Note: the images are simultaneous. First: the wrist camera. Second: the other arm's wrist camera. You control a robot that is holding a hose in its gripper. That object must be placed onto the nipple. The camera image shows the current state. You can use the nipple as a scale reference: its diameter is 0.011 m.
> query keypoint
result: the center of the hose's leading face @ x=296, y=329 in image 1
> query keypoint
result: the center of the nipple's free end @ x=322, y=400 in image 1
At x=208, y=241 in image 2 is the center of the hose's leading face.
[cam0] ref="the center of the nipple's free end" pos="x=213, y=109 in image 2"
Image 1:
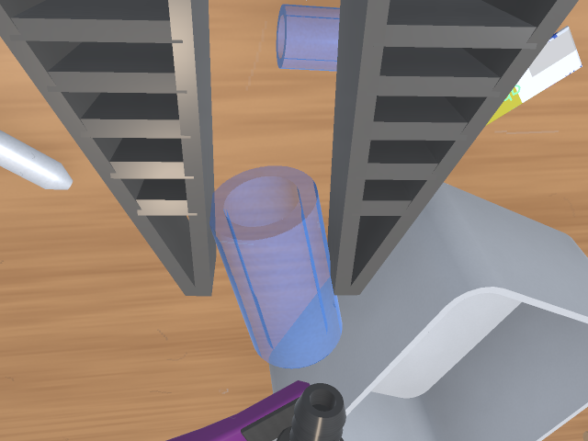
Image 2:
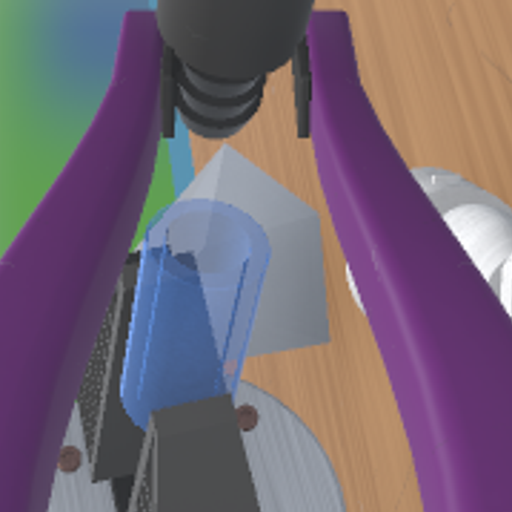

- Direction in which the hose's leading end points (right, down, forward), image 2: [0.16, -0.79, -0.59]
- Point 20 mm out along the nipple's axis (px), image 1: x=337, y=330
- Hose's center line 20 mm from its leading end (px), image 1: x=276, y=253

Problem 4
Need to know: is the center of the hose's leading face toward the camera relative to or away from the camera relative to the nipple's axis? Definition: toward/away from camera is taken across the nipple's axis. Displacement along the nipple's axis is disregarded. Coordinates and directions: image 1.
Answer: Toward

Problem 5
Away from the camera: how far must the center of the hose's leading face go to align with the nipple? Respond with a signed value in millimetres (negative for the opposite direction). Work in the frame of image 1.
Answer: 1.8
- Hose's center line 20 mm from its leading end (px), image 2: x=187, y=342
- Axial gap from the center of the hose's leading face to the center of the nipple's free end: 20.0 mm
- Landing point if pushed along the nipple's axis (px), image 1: x=286, y=399
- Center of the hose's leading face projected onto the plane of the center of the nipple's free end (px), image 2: x=226, y=162

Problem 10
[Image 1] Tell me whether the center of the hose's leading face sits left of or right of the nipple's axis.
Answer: Left

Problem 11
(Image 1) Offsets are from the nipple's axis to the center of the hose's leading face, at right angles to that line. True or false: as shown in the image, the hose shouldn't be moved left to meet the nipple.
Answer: True

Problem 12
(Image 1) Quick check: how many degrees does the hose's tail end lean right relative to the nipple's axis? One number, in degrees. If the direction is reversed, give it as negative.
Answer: -14

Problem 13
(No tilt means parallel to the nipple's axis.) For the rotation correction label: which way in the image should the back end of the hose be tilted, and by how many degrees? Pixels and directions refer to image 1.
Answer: Right, 14°

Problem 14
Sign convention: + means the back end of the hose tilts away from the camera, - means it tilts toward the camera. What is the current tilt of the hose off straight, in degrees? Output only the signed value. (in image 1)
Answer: -10

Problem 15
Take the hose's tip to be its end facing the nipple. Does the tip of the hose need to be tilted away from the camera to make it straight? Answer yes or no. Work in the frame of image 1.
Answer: no

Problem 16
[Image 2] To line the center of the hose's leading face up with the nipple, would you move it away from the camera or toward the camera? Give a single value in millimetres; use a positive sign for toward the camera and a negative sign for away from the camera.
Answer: -7.0

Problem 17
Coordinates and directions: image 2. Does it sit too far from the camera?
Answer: No.

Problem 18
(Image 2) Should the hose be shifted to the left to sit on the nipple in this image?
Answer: Yes
